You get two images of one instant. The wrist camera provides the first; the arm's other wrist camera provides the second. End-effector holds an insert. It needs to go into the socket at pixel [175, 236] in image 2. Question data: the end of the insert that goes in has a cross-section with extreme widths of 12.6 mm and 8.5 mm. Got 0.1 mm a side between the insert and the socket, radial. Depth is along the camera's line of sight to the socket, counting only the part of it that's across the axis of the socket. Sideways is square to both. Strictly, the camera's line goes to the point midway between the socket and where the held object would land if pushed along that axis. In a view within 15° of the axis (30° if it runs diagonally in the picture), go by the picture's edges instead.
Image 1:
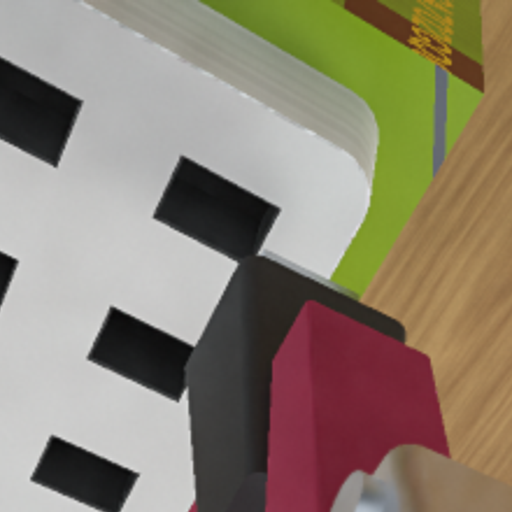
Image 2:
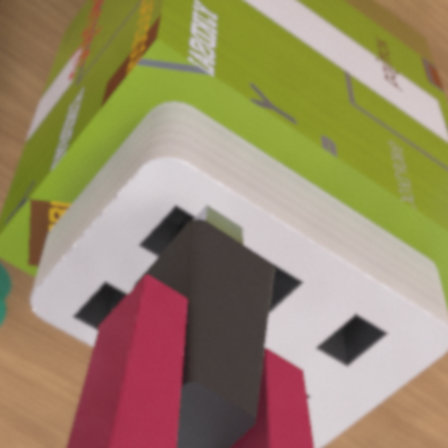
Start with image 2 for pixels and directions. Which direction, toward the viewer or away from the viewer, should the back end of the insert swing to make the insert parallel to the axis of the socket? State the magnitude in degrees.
Away, 5°
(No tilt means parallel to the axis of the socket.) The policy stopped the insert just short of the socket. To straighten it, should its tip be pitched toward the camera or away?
Its tip should be pitched toward the camera.
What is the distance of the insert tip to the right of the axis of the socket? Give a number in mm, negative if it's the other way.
6
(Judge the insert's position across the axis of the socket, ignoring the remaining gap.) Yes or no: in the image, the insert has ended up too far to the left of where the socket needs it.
No
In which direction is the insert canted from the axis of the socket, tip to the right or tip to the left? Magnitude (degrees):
0°
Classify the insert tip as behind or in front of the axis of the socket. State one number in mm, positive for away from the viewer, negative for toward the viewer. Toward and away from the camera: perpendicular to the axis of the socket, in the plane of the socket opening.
-11
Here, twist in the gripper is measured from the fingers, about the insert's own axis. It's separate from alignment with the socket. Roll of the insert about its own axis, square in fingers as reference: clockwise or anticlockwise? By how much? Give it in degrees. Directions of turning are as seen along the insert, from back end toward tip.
0°
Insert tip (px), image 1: [296, 298]
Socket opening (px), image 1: [216, 213]
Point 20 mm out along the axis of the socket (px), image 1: [189, 286]
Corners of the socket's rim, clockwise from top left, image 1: [183, 159], [277, 209], [248, 264], [156, 216]
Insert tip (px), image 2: [204, 236]
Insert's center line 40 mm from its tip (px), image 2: [198, 387]
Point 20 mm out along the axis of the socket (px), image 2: [168, 304]
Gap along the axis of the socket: 12 mm
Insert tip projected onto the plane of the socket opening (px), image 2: [207, 197]
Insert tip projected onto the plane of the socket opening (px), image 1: [306, 253]
